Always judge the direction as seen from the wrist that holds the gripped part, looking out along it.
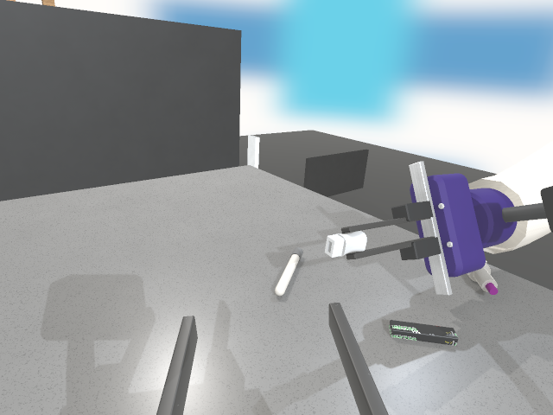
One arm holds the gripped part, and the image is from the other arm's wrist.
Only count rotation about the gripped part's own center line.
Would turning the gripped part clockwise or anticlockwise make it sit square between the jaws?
clockwise
